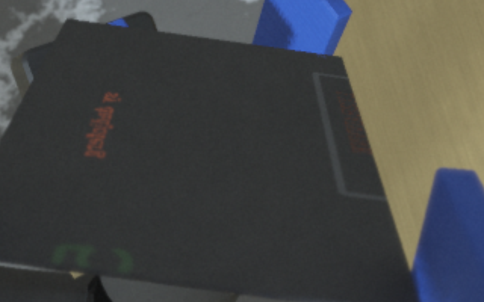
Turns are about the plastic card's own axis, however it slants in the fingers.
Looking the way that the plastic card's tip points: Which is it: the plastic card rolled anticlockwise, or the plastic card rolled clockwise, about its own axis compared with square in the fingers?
clockwise
